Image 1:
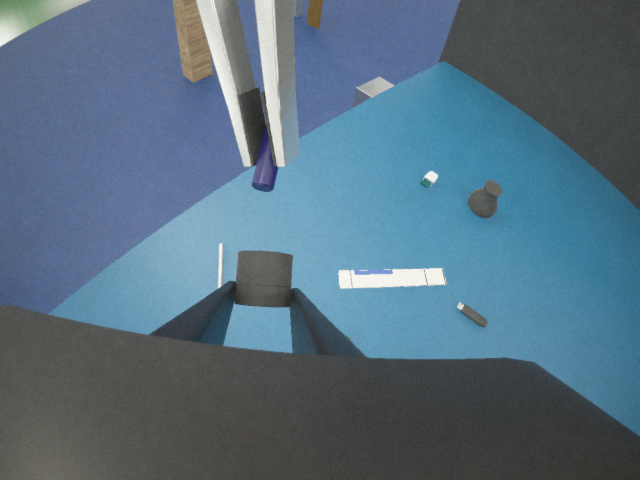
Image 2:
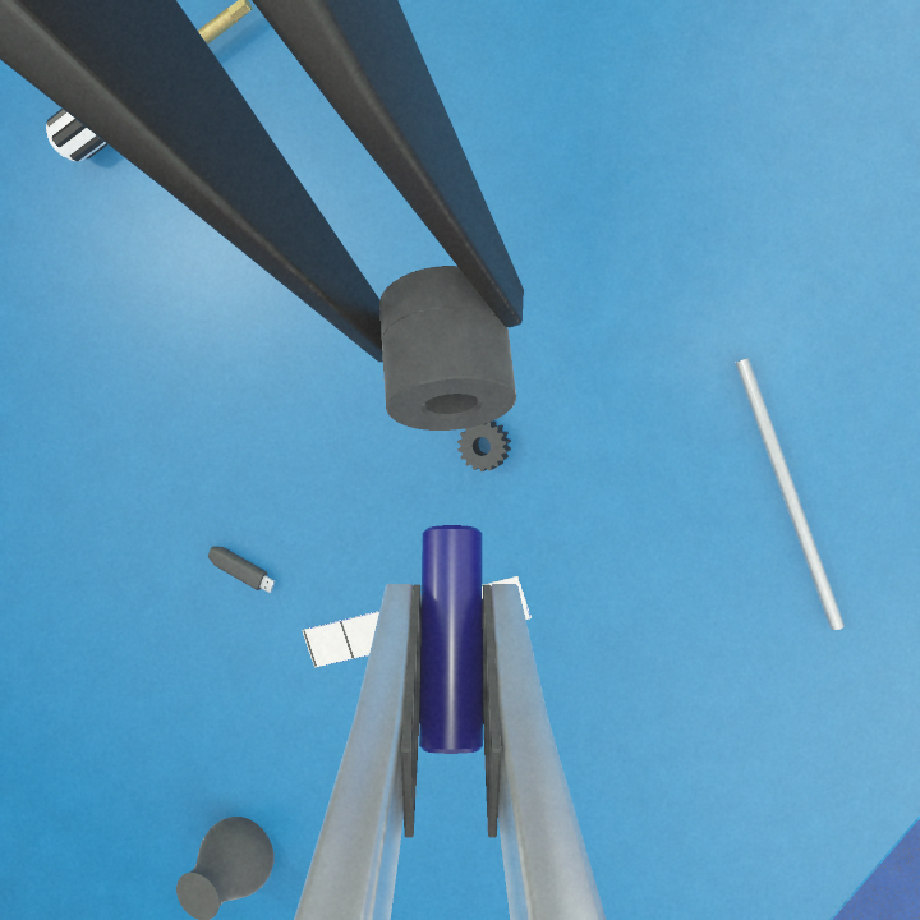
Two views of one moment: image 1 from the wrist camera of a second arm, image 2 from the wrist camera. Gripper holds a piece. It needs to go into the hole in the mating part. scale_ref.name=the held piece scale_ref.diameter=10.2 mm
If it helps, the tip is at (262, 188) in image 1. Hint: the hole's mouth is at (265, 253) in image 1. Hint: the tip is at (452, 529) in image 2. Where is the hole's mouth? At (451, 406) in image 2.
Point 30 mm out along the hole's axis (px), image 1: (270, 191)
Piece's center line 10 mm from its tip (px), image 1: (266, 168)
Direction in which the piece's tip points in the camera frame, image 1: [-0.16, 0.97, -0.20]
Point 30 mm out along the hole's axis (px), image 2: (465, 555)
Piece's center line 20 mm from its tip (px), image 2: (451, 650)
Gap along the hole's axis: 28 mm
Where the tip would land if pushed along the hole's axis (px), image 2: (439, 381)
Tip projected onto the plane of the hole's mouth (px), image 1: (257, 250)
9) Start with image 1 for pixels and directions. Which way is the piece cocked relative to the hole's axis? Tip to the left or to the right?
Left
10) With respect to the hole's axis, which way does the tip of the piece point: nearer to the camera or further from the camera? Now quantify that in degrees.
2° nearer
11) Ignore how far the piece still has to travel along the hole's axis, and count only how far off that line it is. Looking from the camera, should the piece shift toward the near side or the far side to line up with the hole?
Far side
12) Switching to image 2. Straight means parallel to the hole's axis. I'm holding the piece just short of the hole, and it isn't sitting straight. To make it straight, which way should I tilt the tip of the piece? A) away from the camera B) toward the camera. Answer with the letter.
A
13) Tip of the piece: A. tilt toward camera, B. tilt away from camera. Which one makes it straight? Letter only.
B
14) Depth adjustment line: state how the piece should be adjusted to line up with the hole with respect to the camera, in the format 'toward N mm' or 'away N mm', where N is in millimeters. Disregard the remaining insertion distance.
away 12 mm
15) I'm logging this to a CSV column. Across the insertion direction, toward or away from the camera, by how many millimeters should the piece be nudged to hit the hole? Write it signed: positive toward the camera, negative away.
-12
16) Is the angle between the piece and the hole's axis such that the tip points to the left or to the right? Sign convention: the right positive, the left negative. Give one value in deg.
+5
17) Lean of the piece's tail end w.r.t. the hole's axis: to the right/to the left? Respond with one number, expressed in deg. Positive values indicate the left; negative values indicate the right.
+5
